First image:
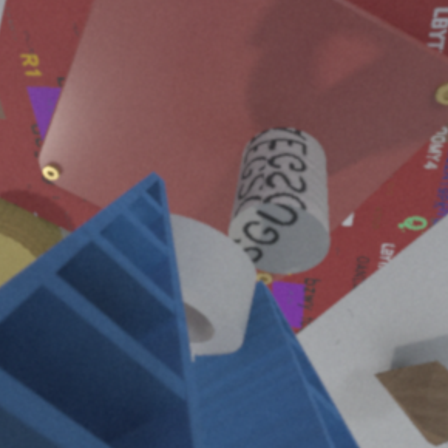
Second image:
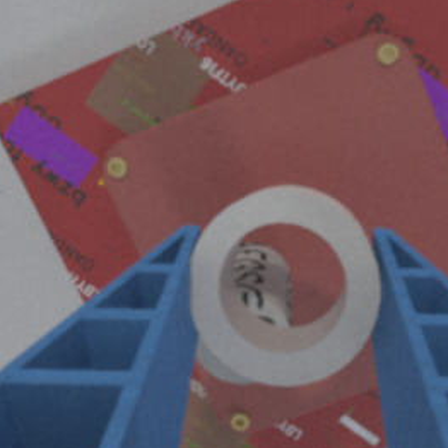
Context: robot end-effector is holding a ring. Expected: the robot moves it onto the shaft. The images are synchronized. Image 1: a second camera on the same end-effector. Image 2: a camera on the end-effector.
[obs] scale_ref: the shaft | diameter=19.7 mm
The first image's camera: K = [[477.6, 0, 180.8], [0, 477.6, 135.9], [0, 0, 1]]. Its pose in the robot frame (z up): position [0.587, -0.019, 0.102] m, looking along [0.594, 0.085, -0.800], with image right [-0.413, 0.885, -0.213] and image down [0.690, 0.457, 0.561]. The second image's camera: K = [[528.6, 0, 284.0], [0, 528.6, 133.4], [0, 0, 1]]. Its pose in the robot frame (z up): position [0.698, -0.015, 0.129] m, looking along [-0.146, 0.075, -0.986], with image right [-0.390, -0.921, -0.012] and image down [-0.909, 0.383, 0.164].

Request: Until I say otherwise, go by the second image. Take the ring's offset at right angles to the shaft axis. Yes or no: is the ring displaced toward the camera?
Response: Yes
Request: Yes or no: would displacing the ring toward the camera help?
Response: No
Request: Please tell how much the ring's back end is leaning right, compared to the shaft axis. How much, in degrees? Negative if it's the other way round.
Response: -5.8
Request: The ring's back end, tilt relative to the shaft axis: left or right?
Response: Left
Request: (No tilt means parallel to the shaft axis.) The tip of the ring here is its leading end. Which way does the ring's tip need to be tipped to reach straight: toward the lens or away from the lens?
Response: Toward the lens, by 10.9°.
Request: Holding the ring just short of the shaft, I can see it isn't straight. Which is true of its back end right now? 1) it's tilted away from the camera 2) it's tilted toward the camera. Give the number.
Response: 2
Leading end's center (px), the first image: [180, 257]
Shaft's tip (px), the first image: [277, 240]
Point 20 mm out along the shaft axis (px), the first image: [271, 329]
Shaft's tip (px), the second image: [241, 338]
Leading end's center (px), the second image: [288, 270]
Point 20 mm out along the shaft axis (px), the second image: [229, 406]
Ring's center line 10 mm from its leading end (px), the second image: [283, 283]
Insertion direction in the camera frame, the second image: [0.01, -0.16, 0.99]
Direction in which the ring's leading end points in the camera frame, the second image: [0.09, 0.03, 0.99]
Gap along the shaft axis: 5.0 mm
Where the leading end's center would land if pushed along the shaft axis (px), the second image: [289, 259]
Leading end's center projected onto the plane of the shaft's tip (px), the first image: [186, 239]
